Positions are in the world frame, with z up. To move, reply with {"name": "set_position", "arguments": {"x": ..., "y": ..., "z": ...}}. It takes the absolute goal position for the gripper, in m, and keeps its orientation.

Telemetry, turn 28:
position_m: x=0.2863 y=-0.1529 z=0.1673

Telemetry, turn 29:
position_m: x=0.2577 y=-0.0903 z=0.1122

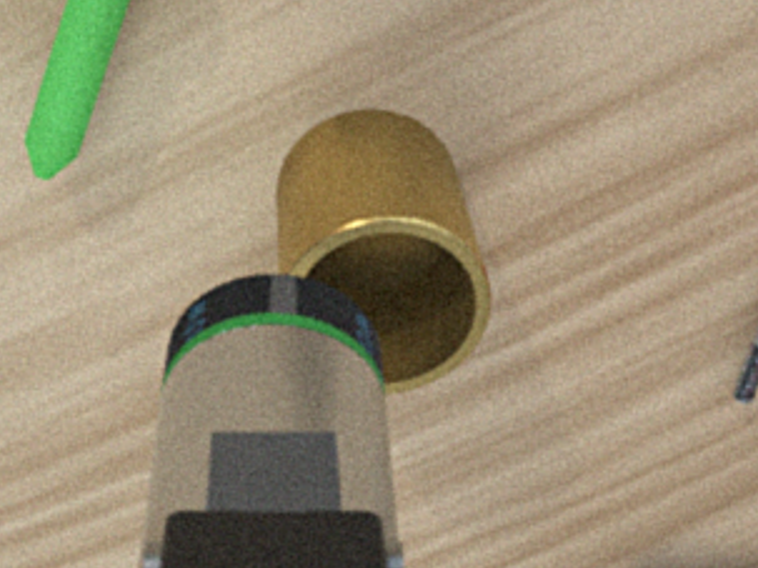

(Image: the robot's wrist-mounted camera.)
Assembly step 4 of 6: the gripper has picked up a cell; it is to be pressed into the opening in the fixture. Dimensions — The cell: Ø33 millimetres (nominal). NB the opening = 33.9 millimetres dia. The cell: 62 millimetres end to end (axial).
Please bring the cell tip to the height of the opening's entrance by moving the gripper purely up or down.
{"name": "set_position", "arguments": {"x": 0.2577, "y": -0.0903, "z": 0.0783}}
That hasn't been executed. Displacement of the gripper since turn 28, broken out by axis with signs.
x=-0.0286 y=0.0626 z=-0.0551
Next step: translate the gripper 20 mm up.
{"name": "set_position", "arguments": {"x": 0.2577, "y": -0.0903, "z": 0.1322}}
